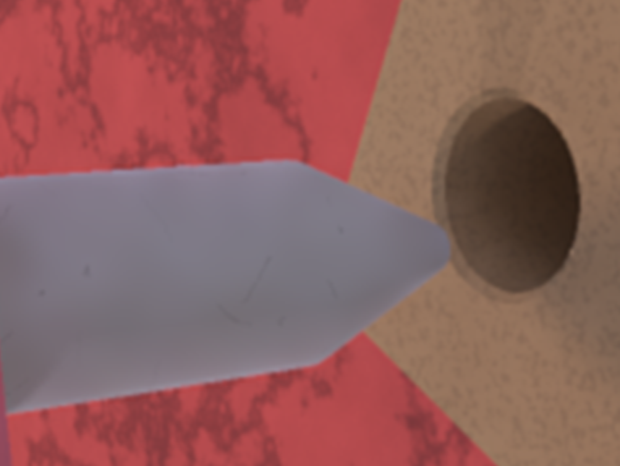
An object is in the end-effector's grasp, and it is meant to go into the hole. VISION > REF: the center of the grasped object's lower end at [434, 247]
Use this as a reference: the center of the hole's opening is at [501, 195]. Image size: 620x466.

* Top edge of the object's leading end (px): [431, 223]
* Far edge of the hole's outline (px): [438, 203]
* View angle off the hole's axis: 47 deg
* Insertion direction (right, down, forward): [0.81, -0.03, 0.58]
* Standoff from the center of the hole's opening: 6.5 mm
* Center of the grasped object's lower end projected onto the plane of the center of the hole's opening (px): [481, 242]
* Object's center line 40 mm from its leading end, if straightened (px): [78, 286]
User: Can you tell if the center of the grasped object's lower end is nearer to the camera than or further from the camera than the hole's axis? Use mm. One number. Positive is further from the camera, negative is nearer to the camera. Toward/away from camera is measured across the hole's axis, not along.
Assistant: 3.7
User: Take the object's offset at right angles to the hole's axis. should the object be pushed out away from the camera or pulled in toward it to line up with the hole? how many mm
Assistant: pulled in toward the camera, 3.7 mm
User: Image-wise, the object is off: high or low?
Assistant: Low
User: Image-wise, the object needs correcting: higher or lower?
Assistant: Higher
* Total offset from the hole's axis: 5.9 mm
